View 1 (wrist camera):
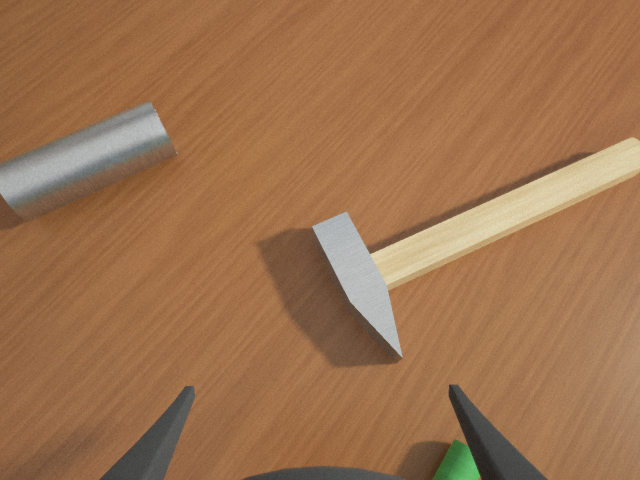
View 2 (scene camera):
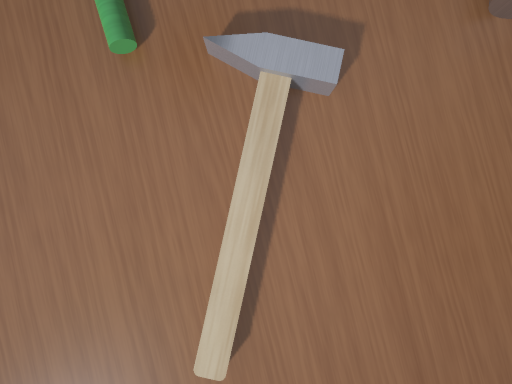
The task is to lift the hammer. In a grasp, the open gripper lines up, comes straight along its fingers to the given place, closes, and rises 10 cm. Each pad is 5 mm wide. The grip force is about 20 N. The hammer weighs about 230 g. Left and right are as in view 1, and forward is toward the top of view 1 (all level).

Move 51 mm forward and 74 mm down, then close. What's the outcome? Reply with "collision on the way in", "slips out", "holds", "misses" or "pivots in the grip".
holds

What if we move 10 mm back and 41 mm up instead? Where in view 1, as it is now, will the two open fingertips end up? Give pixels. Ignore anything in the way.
(141, 426) and (501, 424)

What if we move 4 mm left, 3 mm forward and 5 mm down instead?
(187, 382) and (431, 380)
